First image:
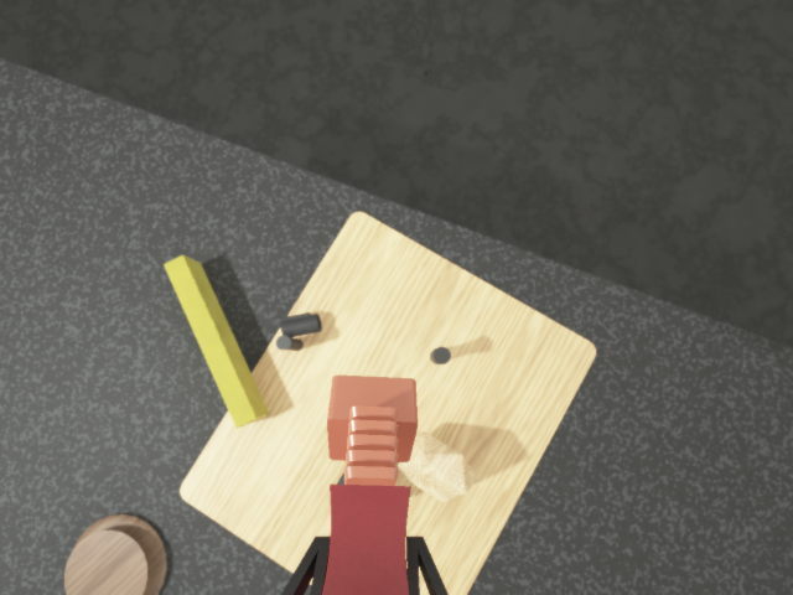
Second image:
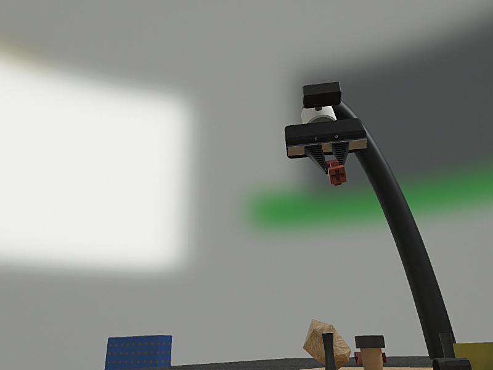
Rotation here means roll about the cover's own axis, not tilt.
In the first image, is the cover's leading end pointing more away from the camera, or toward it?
Away

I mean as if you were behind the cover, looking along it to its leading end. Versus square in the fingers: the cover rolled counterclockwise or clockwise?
Clockwise
